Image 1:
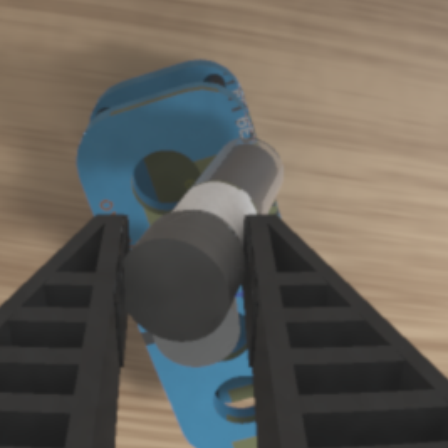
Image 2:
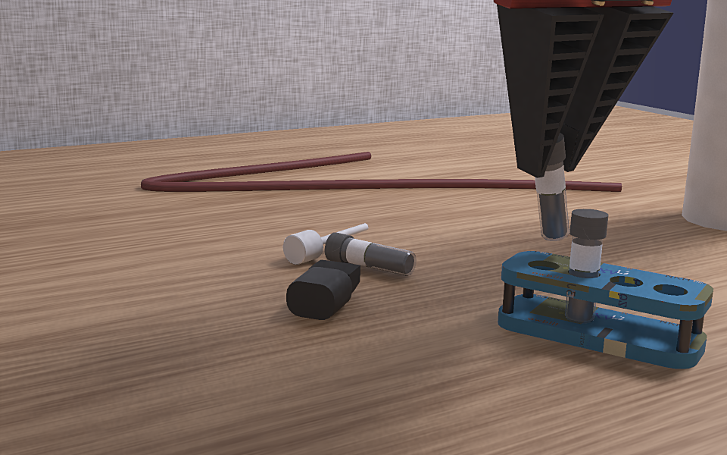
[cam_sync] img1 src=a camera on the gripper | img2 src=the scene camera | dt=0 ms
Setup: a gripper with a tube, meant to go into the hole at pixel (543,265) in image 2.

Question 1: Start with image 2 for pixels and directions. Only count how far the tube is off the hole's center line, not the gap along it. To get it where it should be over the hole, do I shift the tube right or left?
left

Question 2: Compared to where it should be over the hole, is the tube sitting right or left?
right

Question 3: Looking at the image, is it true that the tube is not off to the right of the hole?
No

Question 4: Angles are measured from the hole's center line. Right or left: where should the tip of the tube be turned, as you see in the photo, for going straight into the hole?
left

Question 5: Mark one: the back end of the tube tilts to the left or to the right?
left

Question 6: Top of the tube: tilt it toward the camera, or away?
Away

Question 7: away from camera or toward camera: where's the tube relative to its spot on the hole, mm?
away from camera, 16.6 mm
